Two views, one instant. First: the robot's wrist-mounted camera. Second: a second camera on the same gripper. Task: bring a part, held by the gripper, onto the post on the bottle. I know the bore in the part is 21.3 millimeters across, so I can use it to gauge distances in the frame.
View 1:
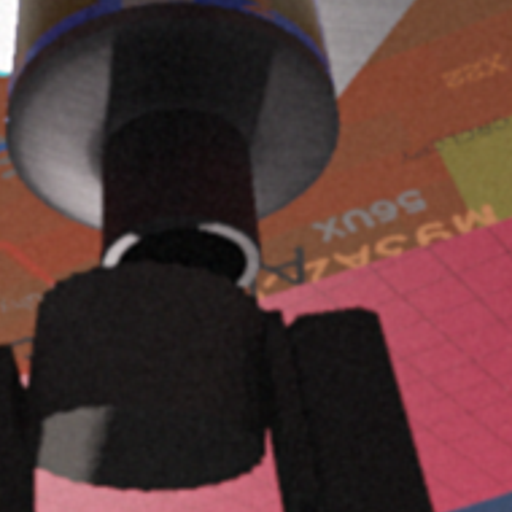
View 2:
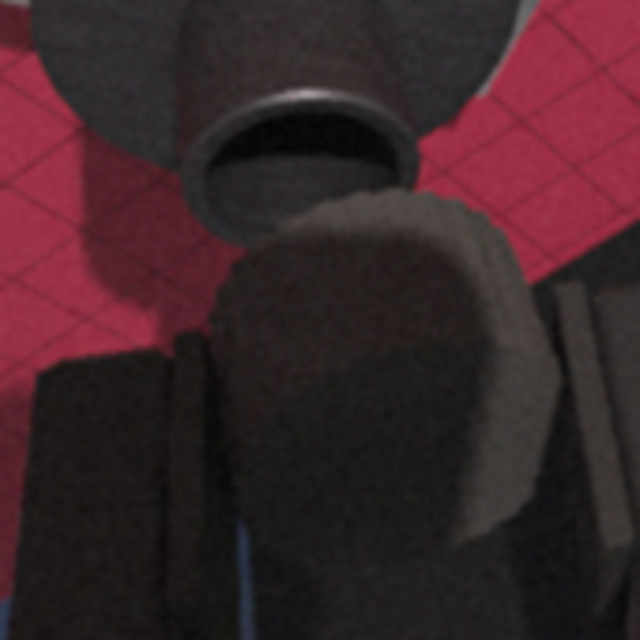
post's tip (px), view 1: (182, 267)
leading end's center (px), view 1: (151, 318)
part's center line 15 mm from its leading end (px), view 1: (143, 444)
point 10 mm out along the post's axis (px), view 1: (185, 336)
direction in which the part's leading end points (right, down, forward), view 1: [0.01, -0.79, 0.61]
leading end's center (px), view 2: (367, 306)
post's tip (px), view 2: (303, 180)
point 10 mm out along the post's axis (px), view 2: (314, 271)
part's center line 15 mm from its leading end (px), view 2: (407, 451)
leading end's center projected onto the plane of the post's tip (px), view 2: (353, 212)
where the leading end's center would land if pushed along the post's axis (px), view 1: (149, 245)
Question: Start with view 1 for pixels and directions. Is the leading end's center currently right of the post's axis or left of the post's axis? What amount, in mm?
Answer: left, 4.0 mm
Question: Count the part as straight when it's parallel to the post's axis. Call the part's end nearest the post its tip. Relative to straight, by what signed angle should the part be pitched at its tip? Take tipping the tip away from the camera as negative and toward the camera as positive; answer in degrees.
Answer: -5°
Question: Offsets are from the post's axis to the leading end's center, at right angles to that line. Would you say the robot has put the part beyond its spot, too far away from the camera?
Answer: No
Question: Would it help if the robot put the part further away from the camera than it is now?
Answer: Yes
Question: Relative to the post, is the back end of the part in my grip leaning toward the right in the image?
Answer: No
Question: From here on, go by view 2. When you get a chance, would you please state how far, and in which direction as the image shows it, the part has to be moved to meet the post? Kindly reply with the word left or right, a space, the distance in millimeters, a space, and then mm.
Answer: left 3.9 mm
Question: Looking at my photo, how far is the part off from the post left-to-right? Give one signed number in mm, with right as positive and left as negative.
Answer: +3.9 mm
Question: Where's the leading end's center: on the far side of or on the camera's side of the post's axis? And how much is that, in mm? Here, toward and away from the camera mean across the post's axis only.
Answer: far side, 5.3 mm
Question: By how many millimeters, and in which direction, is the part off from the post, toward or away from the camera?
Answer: 5.3 mm away from the camera
